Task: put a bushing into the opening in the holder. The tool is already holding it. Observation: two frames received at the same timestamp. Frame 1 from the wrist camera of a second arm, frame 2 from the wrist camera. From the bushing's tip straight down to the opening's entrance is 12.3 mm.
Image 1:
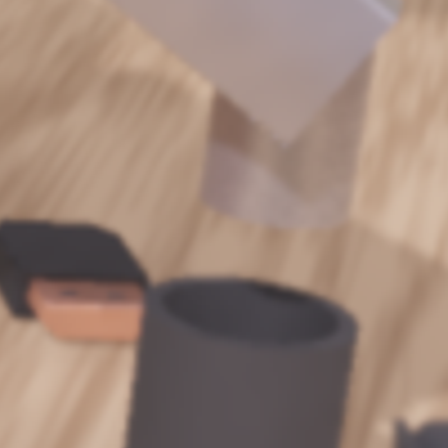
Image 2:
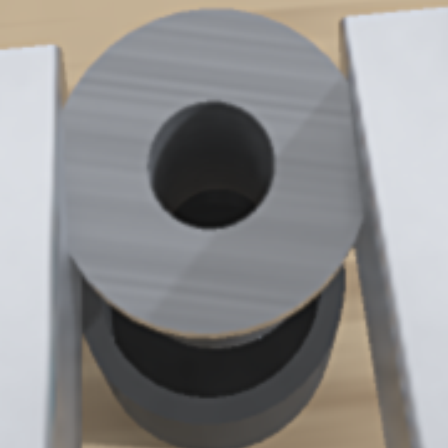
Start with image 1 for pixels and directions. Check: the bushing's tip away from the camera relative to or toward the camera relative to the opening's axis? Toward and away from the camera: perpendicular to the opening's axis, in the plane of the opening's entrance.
Toward
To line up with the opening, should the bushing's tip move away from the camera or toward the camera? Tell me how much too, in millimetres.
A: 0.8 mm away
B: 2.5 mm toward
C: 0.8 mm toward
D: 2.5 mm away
A
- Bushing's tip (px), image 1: (274, 204)
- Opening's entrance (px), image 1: (251, 311)
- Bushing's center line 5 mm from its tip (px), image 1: (281, 158)
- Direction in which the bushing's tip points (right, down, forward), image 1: [-0.12, 0.93, 0.34]
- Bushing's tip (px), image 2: (217, 242)
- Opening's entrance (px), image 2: (211, 280)
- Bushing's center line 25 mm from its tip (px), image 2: (212, 174)
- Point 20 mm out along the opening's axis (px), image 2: (206, 235)
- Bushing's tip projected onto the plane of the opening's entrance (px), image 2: (219, 270)
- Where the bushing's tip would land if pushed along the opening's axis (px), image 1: (257, 315)
